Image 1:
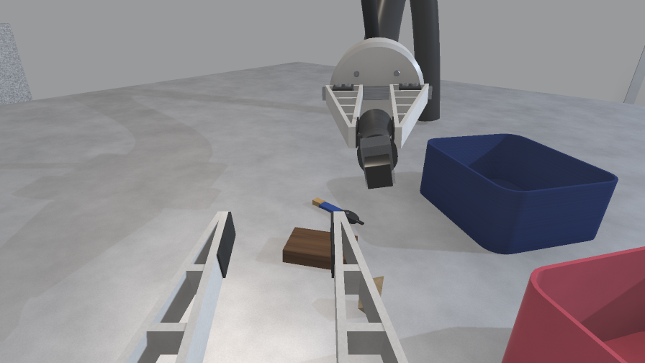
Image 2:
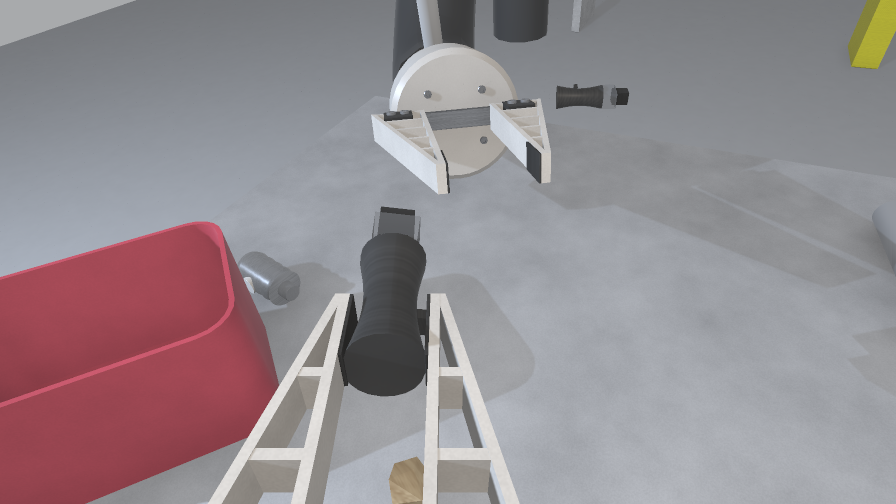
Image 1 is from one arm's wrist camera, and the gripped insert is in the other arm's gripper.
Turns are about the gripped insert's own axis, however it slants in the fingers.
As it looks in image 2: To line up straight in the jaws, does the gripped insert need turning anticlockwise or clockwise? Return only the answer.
Anticlockwise
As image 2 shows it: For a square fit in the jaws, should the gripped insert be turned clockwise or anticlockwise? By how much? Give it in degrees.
9° anticlockwise
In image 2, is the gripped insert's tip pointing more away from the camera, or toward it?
Away
